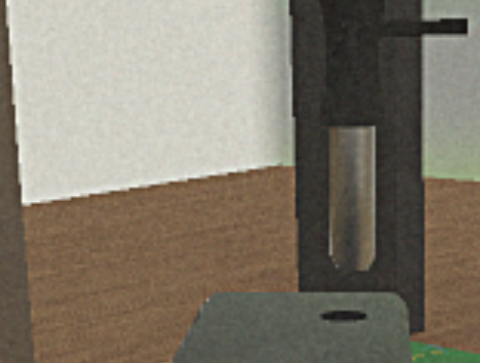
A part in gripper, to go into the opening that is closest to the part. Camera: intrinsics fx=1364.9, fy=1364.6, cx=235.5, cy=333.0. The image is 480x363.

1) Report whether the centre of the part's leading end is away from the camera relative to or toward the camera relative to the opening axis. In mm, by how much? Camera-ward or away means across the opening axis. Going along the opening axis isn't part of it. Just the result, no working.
toward, 0.9 mm

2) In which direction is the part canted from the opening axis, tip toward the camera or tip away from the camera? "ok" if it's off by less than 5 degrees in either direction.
ok

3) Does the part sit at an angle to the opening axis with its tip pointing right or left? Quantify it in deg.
0 degrees
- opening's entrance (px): [343, 315]
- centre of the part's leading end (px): [352, 267]
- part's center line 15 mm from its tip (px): [352, 132]
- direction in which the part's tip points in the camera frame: [0.02, 0.97, 0.24]
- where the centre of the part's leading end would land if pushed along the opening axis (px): [352, 317]
